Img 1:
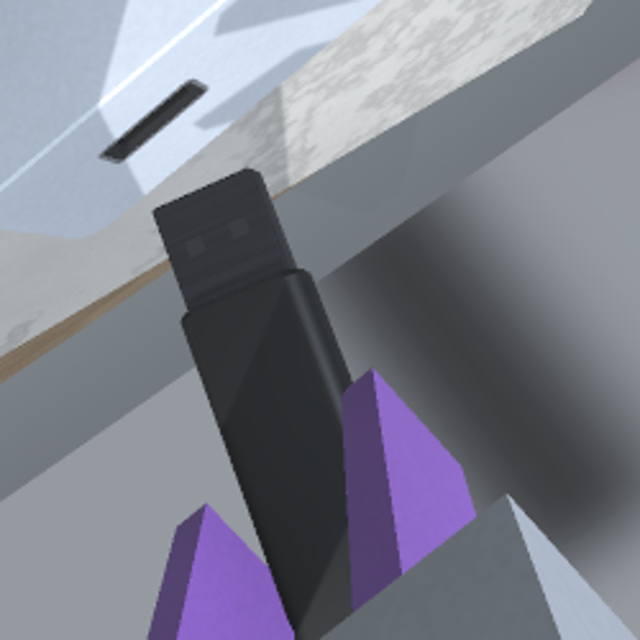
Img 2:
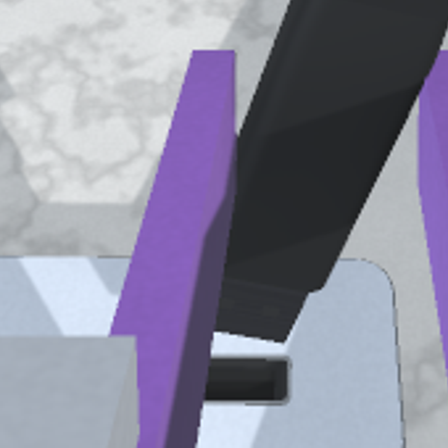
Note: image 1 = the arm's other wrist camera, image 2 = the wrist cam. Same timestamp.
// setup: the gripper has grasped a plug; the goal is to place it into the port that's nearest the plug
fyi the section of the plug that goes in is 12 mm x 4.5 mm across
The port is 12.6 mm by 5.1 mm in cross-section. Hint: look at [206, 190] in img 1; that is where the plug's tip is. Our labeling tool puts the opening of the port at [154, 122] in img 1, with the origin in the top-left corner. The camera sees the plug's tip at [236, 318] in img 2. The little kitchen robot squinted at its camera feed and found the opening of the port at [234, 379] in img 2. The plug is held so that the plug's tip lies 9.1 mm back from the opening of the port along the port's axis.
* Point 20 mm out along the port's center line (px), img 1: [257, 267]
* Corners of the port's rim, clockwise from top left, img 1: [101, 154], [189, 81], [206, 90], [121, 160]
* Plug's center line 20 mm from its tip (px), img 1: [270, 362]
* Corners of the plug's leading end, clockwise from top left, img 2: [188, 291], [286, 309], [285, 345], [183, 327]
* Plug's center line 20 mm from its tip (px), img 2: [283, 210]
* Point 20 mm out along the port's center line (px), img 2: [232, 278]
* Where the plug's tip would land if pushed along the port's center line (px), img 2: [237, 362]
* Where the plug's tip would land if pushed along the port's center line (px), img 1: [160, 126]

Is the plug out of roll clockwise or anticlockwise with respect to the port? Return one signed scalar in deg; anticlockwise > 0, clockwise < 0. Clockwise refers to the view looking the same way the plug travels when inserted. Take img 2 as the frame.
-1

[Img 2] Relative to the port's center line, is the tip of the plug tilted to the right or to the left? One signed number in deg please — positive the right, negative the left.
-15

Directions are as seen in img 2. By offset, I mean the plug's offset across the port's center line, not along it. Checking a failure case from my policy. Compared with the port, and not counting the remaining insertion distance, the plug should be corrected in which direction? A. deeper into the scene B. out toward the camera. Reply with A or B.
B

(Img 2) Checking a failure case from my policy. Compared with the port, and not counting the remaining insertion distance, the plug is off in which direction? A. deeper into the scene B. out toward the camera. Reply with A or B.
A

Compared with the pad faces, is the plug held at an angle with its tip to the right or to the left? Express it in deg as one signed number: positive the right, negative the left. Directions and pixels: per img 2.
-17
